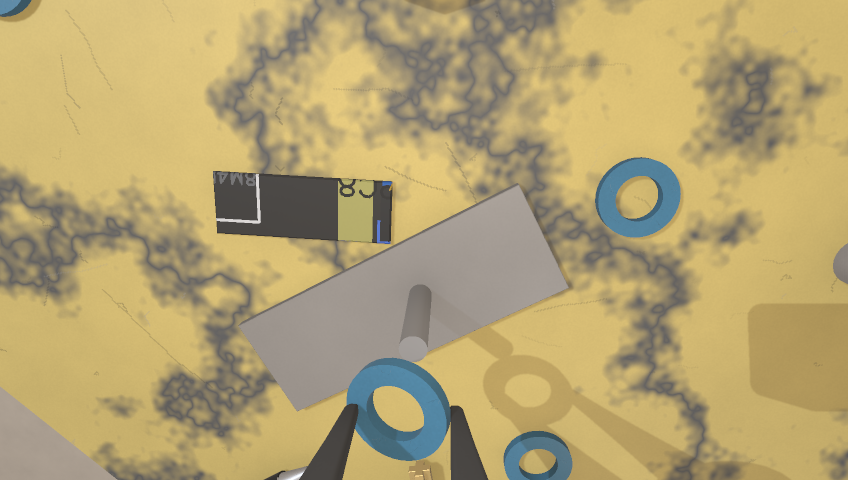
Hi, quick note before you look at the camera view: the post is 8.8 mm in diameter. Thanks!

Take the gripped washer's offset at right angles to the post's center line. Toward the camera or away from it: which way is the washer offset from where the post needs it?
Away
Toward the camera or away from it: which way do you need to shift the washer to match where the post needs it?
Toward
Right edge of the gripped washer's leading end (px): (450, 422)
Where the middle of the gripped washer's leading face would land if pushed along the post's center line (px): (405, 370)
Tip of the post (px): (413, 349)
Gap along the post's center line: 17.4 mm
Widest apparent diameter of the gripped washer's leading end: 106 px
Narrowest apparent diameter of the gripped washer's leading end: 83 px
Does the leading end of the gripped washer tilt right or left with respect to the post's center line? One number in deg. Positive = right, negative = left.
17
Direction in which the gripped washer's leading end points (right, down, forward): [0.33, -0.26, 0.91]
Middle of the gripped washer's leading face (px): (400, 405)
